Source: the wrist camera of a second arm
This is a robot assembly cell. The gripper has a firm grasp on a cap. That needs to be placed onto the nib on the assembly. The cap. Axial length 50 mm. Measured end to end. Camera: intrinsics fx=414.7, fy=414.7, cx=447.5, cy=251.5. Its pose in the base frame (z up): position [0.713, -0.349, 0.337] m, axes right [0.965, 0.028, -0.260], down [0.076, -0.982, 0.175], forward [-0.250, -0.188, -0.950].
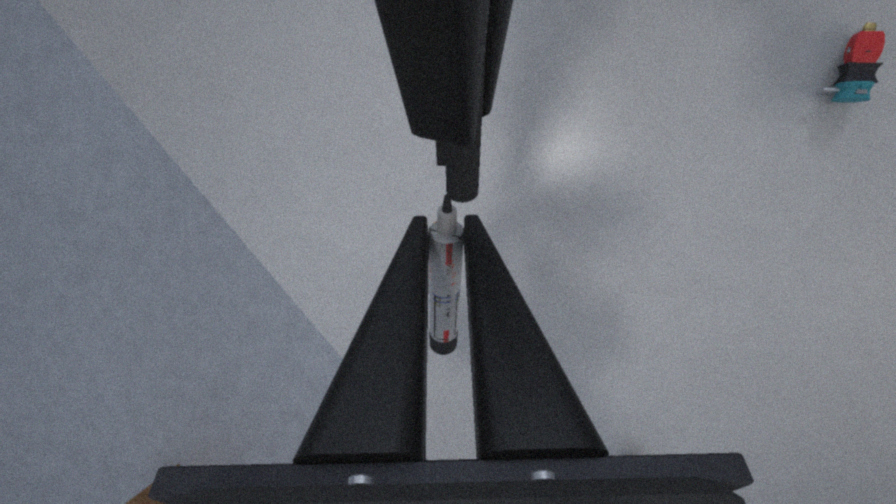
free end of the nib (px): [447, 196]
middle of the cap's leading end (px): [462, 192]
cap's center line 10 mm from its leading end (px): [462, 165]
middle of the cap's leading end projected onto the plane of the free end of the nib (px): [461, 200]
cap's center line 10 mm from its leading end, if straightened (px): [464, 163]
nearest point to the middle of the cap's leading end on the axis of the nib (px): [447, 187]
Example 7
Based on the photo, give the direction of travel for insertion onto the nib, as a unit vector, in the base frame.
[-0.15, -0.83, -0.54]
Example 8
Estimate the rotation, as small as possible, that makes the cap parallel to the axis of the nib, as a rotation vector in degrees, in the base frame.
[-6, 1, -1]
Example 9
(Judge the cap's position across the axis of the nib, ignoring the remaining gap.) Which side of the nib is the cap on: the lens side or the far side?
the lens side
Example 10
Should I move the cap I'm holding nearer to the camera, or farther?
I should move it farther.
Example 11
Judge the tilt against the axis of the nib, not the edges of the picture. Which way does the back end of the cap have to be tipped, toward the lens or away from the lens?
Away from the lens
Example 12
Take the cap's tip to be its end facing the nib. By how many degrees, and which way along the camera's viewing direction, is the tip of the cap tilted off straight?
6° away from the camera
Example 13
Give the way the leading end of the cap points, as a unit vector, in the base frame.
[-0.12, -0.77, -0.62]
